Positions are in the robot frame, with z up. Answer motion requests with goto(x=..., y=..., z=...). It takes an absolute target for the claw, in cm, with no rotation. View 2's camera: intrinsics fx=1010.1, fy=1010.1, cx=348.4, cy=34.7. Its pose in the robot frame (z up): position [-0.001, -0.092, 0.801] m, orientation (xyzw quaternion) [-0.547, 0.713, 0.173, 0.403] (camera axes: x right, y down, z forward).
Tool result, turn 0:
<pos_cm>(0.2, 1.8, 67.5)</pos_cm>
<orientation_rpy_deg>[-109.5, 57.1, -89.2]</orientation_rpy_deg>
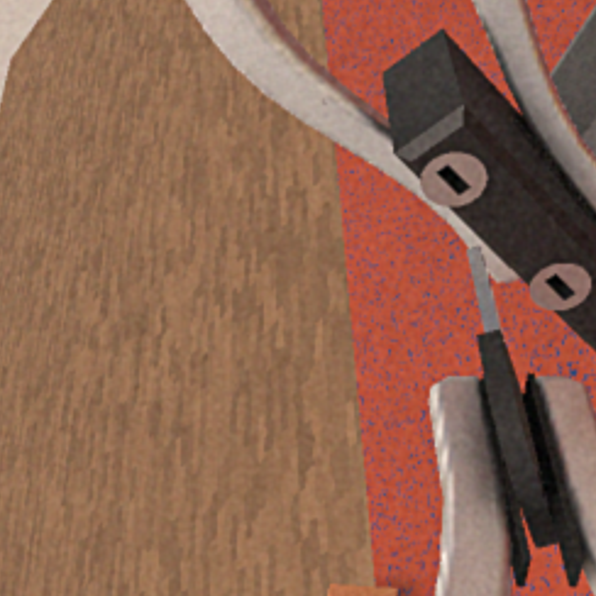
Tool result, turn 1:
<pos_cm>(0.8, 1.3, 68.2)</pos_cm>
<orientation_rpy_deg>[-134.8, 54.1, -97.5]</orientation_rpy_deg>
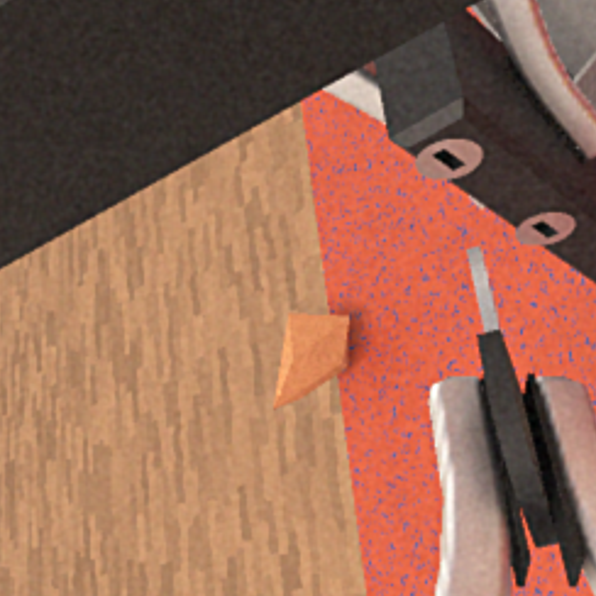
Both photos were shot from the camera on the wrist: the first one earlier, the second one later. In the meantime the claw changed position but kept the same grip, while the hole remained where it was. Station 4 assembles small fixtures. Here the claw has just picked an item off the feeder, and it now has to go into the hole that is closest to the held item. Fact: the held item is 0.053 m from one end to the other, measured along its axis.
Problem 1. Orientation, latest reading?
[-134.8, 54.1, -97.5]

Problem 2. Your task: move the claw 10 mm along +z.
goto(x=0.8, y=1.3, z=69.2)

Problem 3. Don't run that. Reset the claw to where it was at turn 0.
goto(x=0.2, y=1.8, z=67.5)
